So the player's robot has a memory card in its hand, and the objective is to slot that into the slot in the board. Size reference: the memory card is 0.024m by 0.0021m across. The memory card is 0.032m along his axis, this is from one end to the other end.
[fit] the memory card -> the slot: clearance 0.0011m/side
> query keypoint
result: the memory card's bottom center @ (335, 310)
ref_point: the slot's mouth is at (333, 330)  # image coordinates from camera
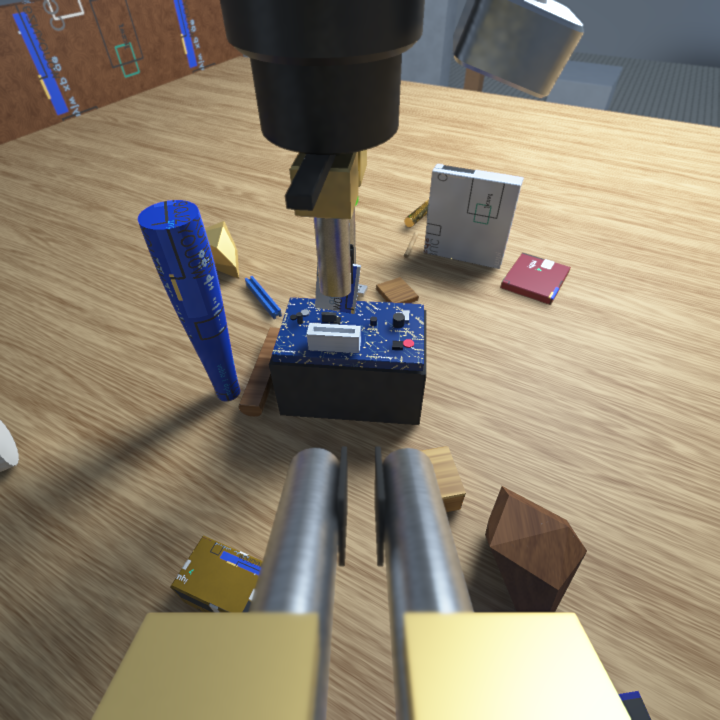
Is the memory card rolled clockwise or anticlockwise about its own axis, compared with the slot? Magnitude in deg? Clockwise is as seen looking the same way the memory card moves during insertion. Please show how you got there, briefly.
Across its bottom, its midline runs from (315, 306) to (355, 313)
Matched to the slot, that would run from (315, 307) to (355, 312)
So it's rolled about 2° clockwise
Answer: Clockwise, 2°
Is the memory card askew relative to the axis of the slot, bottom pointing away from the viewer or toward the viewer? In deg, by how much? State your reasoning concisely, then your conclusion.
If it were straight, the memory card would be seen about 50° from end-on
It's seen about 54° from end-on
Its top leans 54 - 50 = 4° away from the viewer, so its bottom points toward the viewer
Answer: Toward, 4°
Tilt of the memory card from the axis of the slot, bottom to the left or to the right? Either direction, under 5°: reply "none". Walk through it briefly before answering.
Bottom at (335, 310)
10 mm back along its center line: (336, 296)
If it were straight, that would be at (334, 296)
The difference has a component of 2.1 px to the right
At about 1.73 px/mm, that's 2.1 / 1.73 = 1.2 mm
Its top leans asin(1.2 / 10) = 7° that way, so its bottom points to the left
Answer: Left
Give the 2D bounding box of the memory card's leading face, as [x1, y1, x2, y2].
[314, 305, 355, 314]
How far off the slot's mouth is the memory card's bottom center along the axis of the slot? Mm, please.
14.8 mm
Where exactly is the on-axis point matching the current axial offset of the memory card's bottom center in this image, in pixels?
(332, 311)
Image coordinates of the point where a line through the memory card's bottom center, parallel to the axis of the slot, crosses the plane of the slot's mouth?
(336, 328)
